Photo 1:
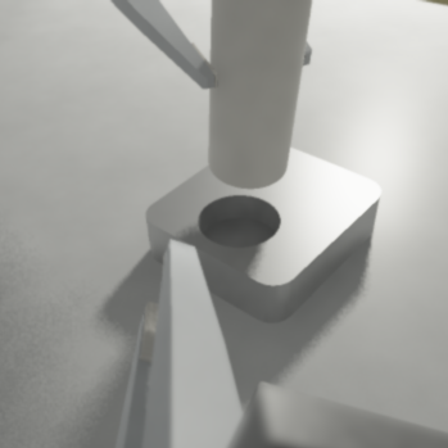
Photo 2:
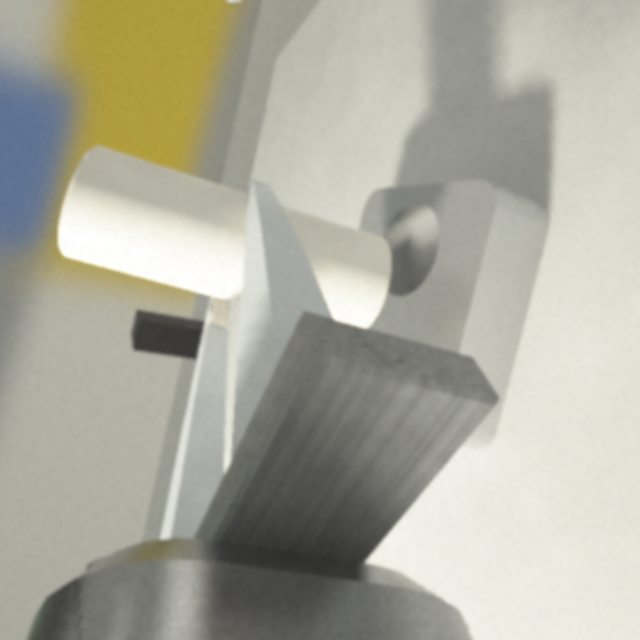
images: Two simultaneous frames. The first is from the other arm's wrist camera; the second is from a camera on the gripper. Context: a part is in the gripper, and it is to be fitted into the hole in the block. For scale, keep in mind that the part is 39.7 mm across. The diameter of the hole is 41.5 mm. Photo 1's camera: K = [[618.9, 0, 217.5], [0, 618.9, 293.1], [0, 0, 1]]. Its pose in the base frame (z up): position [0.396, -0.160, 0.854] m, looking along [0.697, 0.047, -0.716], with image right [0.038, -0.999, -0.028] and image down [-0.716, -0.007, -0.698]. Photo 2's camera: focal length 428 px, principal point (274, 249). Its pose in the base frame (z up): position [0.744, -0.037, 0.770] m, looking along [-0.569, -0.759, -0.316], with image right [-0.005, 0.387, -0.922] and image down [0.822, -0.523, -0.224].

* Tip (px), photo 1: (247, 161)
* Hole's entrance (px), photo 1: (239, 220)
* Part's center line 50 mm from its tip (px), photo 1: (255, 71)
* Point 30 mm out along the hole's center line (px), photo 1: (239, 169)
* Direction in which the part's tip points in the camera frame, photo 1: [-0.03, 0.61, 0.79]
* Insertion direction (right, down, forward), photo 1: [0.03, 0.70, 0.72]
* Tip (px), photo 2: (364, 284)
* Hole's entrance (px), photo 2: (405, 249)
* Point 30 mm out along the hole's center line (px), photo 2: (345, 233)
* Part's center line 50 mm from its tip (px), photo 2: (245, 248)
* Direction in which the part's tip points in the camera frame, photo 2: [0.94, 0.28, 0.20]
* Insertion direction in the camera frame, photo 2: [0.92, 0.22, 0.32]
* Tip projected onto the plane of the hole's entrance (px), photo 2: (407, 294)
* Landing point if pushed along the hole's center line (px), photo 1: (247, 195)

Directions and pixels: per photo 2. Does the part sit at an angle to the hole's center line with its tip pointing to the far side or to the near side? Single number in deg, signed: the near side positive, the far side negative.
+7

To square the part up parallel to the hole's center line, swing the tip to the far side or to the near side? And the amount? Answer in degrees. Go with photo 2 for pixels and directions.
Far side, 7°

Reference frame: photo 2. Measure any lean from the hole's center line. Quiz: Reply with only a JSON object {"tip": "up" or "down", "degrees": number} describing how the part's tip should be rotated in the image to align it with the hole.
{"tip": "up", "degrees": 3}

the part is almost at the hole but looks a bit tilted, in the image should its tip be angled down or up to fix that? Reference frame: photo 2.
its tip should be angled up.

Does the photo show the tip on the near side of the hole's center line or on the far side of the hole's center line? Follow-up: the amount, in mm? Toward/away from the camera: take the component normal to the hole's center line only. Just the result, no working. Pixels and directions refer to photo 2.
Near side, 9 mm

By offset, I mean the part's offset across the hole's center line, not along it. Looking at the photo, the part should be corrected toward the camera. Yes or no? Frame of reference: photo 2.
No

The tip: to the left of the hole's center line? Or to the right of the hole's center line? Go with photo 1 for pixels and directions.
Right

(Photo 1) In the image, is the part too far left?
No
